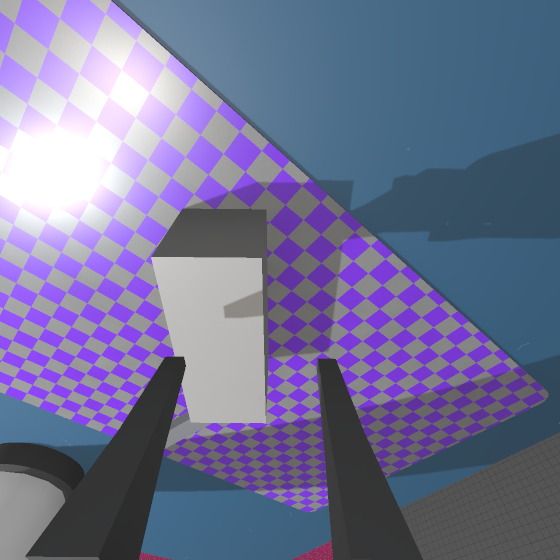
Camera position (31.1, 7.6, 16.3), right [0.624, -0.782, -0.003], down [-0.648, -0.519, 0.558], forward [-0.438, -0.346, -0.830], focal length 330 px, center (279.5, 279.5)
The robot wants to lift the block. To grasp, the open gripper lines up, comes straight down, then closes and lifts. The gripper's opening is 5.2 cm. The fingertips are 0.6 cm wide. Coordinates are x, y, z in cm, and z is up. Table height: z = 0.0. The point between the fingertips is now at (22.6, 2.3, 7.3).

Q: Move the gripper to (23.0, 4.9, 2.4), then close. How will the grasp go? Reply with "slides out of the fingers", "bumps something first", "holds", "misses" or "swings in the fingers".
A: holds

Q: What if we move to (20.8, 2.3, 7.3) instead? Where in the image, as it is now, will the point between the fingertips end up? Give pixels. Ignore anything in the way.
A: (225, 385)

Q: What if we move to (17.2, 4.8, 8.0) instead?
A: (127, 417)

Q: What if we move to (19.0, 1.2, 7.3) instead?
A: (225, 416)

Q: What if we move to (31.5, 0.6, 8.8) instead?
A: (504, 248)
